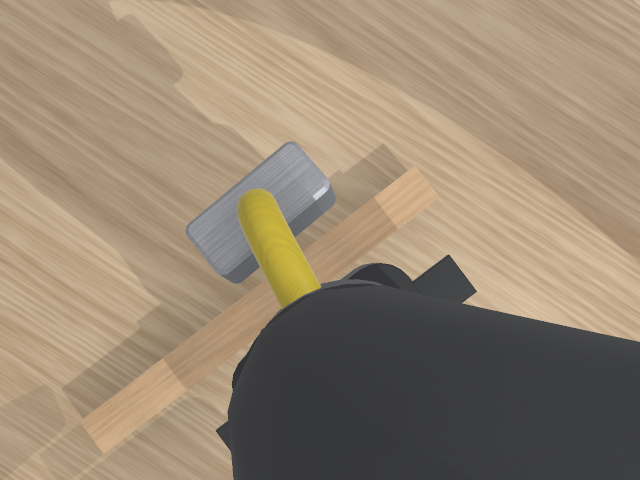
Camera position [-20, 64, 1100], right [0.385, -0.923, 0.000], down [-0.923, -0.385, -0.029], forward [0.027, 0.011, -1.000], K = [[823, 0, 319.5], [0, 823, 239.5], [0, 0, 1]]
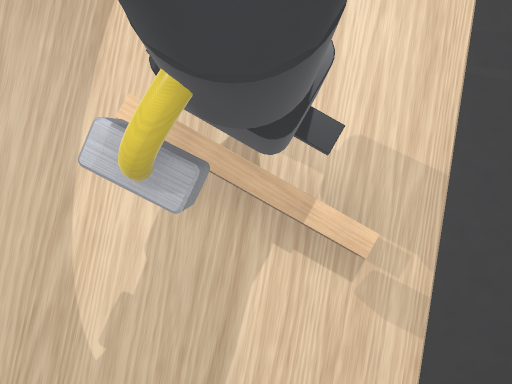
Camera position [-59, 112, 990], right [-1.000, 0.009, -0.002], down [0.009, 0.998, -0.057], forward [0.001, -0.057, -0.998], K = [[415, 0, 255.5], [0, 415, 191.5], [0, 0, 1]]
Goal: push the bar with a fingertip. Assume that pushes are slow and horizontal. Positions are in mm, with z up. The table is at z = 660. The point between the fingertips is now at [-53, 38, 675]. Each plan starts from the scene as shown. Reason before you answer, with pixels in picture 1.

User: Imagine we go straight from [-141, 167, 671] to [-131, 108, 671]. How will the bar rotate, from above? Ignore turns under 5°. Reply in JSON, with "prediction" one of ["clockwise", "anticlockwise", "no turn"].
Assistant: Center of mass: [262, 307]
Path: [45, 403] to [158, 428]
Looking along the push, its line passes 73 mm right of the center of mass.
Pushing on the right turns it counterclockwise.
Answer: {"prediction": "anticlockwise"}

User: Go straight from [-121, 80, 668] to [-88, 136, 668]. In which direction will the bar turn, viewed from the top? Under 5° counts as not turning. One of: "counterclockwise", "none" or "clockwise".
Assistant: Center of mass: [262, 307]
Path: [216, 432] to [140, 331]
Looking along the push, its line passes 59 mm left of the center of mass.
Pushing on the left turns it clockwise.
Answer: clockwise

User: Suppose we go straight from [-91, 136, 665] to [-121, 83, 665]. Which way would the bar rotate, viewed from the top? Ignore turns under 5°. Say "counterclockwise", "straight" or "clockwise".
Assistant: Center of mass: [262, 307]
Path: [141, 335] to [211, 427]
Looking along the push, its line passes 60 mm right of the center of mass.
Pushing on the right turns it counterclockwise.
Answer: counterclockwise
